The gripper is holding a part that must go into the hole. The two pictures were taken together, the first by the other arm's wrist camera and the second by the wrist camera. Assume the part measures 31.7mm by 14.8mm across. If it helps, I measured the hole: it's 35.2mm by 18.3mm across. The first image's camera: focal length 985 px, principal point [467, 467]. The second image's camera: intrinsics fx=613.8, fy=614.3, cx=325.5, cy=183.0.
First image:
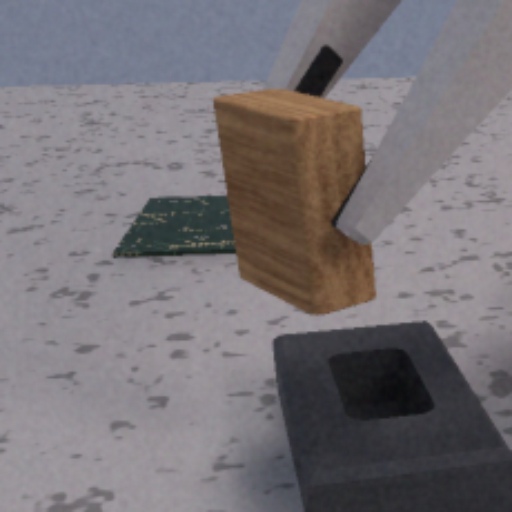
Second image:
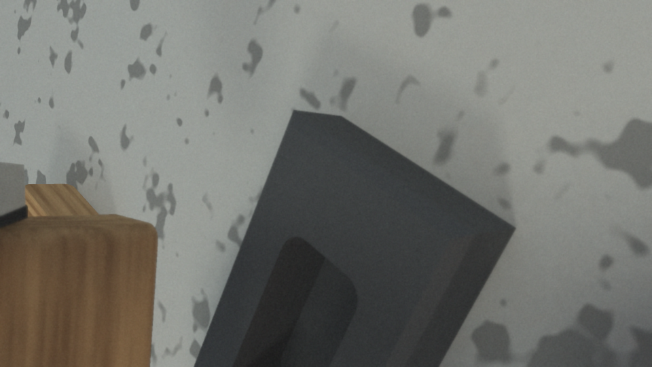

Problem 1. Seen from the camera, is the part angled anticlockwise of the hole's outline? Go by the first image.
Yes
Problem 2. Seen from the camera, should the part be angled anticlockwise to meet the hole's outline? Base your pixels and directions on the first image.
No
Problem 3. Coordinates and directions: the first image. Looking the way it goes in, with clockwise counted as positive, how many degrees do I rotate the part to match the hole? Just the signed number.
+24
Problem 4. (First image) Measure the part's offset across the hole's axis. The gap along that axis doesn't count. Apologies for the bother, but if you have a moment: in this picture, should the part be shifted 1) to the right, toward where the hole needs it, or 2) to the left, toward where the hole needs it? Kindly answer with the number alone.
1
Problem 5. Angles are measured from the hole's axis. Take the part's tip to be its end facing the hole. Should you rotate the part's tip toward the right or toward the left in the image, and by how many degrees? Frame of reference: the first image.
Toward the left, 2°
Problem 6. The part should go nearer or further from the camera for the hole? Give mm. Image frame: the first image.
Further, 2.5 mm.
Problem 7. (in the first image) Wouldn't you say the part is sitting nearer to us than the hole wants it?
Yes
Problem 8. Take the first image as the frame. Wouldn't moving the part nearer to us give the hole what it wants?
No
